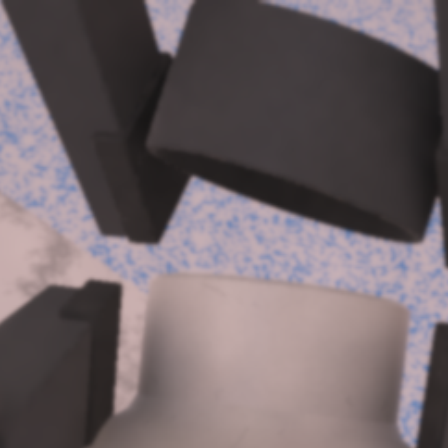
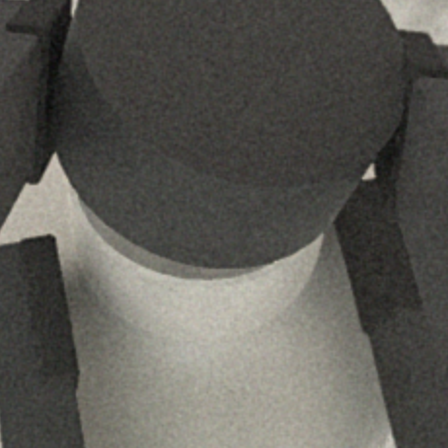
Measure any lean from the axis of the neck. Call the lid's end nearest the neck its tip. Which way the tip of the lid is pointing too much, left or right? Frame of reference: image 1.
It points too much to the left.
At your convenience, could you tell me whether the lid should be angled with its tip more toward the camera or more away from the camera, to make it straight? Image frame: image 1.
Toward
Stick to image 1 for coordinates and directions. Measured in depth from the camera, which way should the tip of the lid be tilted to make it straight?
Toward the camera
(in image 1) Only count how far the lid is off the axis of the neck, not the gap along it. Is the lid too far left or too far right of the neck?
left
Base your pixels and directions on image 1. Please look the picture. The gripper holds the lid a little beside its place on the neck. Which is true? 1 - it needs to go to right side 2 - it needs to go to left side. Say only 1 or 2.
1
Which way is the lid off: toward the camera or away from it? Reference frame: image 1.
Toward the camera, 3.0 mm.
